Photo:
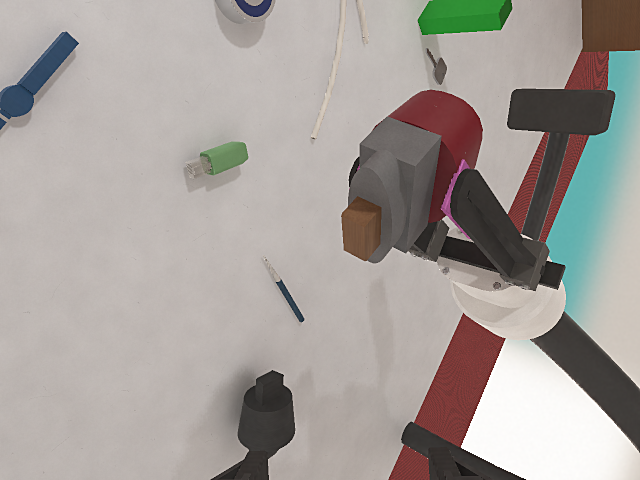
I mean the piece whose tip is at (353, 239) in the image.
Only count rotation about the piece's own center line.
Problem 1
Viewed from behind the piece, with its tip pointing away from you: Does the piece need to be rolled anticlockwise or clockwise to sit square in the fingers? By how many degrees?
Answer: clockwise, 16°
